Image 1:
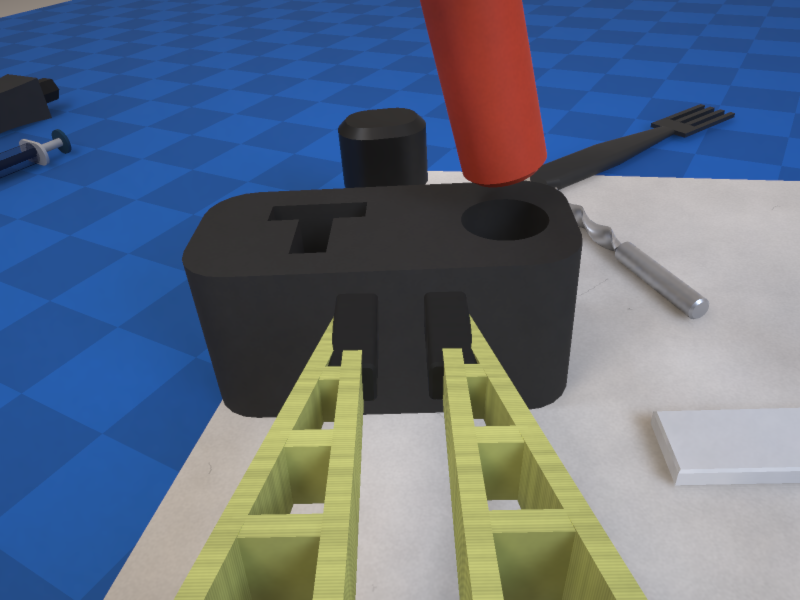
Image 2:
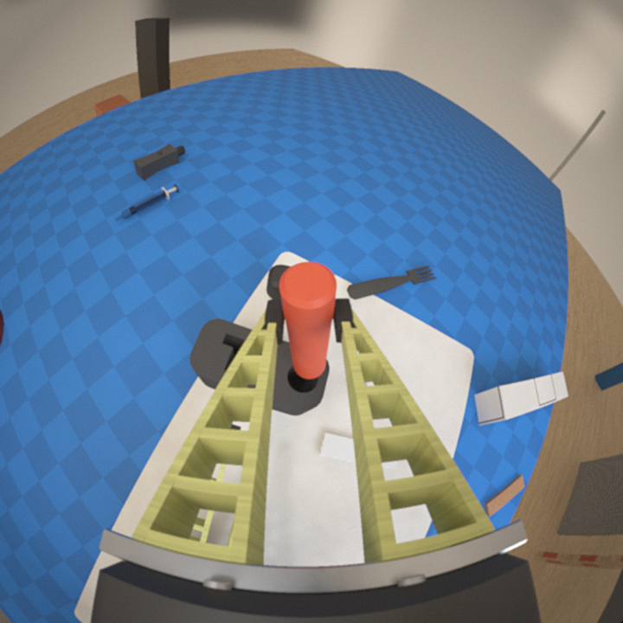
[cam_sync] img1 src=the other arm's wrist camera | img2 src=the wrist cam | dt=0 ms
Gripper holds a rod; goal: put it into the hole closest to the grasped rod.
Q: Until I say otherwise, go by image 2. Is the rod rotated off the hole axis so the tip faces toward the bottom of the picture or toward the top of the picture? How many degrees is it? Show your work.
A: Tip at (309, 364)
50 mm back along its center line: (309, 332)
If it were straight, that would be at (331, 336)
The difference has a component of 3.6 px toward the top of the picture
At about 1.92 px/mm, that's 3.6 / 1.92 = 1.9 mm
Its top leans asin(1.9 / 50) = 2° that way, so its tip points toward the bottom of the picture
=> Down, 2 deg
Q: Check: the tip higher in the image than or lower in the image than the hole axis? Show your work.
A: Tip at (309, 364), hole at (302, 377)
Gap along the axis ≈ 9.4 mm
Pushed straight in, it lands at (306, 368)
Its miss has a component of 9.6 px toward the top of the picture
Scale that way ≈ 1.43 px/mm
Offset = 9.6 / 1.43 = 6.7 mm
=> Higher
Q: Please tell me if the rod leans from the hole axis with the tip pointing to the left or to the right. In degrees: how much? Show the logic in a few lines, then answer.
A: Tip at (309, 364)
50 mm back along its center line: (309, 332)
If it were straight, that would be at (331, 336)
The difference has a component of 21.4 px to the left
At about 2.02 px/mm, that's 21.4 / 2.02 = 10.6 mm
Its top leans asin(10.6 / 50) = 12° that way, so its tip points to the right
=> Right, 12 deg
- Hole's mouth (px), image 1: (504, 218)
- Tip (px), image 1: (505, 170)
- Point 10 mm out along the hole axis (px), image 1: (506, 180)
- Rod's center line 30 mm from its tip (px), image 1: (480, 46)
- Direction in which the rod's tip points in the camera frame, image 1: [0.27, 0.78, 0.56]
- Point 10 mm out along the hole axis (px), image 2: (305, 374)
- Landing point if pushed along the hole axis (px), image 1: (504, 205)
